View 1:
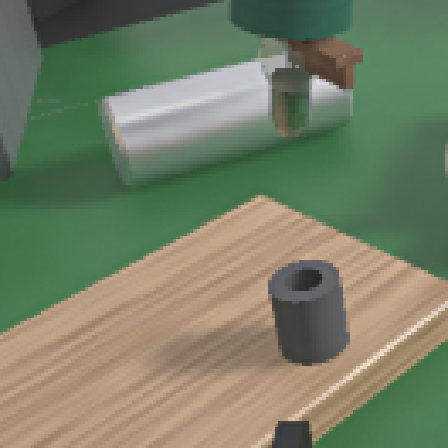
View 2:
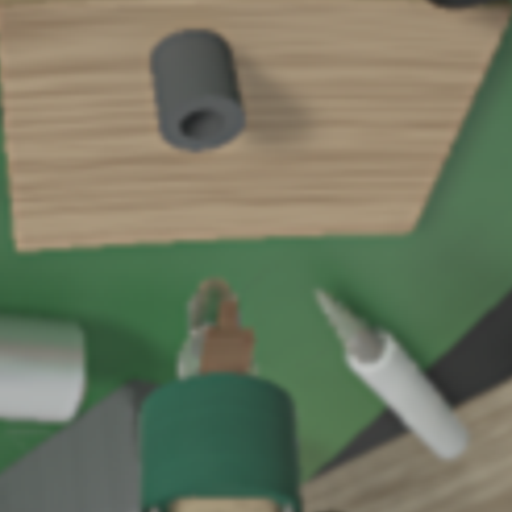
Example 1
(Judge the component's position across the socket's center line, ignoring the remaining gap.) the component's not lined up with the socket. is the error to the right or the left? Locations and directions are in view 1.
to the right
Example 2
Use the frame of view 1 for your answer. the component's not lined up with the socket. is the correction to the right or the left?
to the left
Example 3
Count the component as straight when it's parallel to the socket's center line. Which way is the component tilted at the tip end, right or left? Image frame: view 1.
Left
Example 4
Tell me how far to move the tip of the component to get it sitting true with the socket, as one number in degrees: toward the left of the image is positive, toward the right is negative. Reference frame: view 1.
-9°
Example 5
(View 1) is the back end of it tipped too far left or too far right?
right
